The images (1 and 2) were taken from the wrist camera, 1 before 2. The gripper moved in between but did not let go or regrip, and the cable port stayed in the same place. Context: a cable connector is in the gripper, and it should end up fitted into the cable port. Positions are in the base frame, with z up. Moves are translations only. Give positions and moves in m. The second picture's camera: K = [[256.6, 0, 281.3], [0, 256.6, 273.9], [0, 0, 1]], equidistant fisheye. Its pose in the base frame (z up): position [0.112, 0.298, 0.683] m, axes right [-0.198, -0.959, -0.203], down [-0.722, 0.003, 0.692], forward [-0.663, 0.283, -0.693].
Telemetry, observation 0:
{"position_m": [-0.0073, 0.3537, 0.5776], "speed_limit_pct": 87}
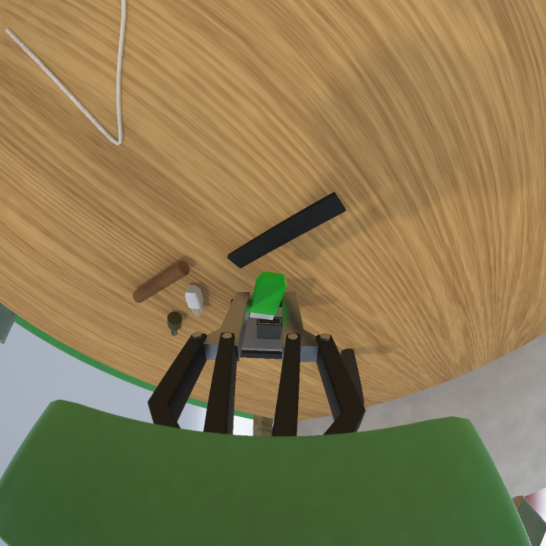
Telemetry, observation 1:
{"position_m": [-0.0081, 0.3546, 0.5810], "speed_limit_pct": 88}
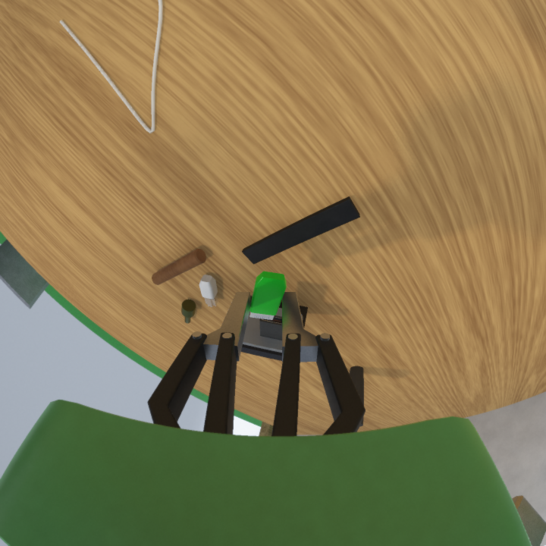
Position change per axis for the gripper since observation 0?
[-0.0008, 0.0009, 0.0034]
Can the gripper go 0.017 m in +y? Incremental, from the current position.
[0.0000, 0.0170, 0.0000]
